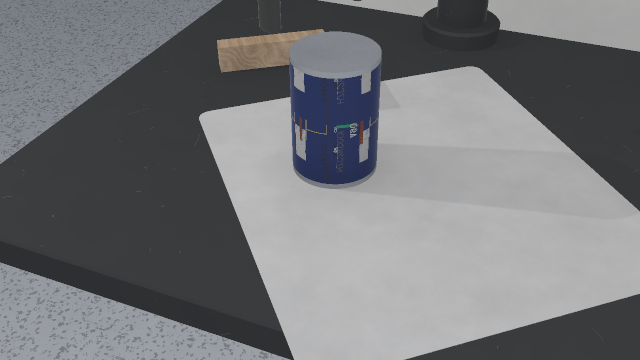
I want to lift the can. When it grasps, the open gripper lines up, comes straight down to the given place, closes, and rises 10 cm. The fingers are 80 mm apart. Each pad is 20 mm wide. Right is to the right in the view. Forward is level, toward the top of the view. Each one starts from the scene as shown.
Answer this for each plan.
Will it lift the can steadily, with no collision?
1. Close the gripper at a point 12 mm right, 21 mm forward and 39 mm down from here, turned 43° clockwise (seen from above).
No
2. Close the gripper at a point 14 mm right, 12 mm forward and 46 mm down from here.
No
